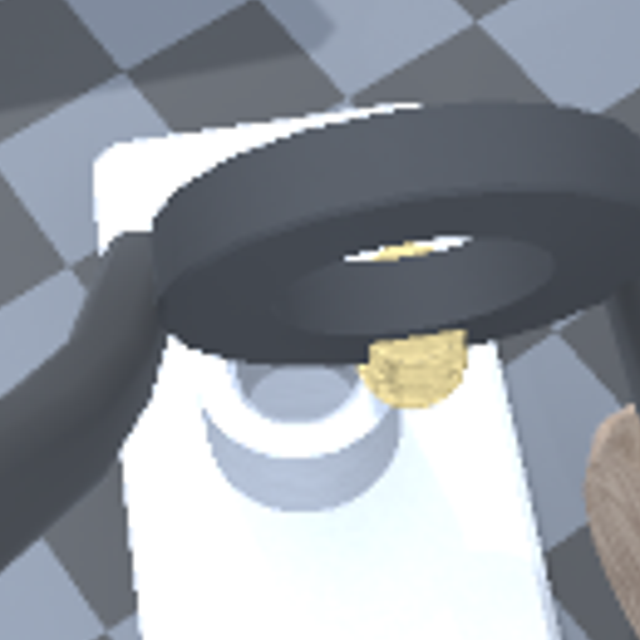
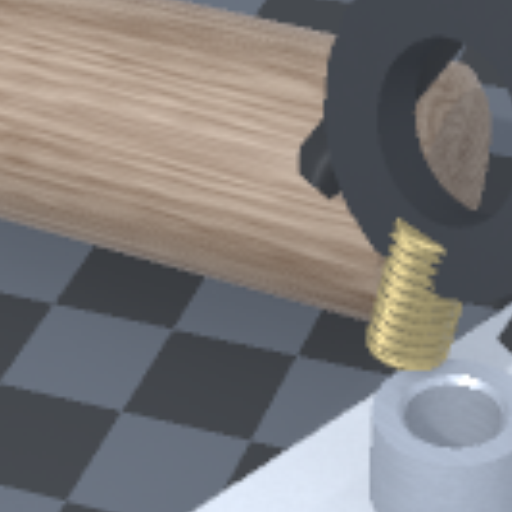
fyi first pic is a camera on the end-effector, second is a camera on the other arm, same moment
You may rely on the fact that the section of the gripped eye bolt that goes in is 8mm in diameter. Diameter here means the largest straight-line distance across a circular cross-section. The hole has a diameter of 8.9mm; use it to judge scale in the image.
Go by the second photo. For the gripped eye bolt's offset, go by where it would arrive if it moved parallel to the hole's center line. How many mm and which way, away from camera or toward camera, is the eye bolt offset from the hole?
6.6 mm away from the camera.
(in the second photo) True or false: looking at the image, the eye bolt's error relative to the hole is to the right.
False
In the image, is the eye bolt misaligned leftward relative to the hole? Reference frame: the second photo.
Yes
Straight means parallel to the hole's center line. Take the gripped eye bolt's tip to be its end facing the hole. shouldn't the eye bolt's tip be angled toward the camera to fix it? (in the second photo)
no
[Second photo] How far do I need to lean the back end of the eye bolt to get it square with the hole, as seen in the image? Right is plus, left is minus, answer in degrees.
-10°
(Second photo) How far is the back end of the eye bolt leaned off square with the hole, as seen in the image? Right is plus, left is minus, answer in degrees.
10°
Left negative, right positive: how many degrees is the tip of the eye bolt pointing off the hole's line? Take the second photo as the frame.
-10°
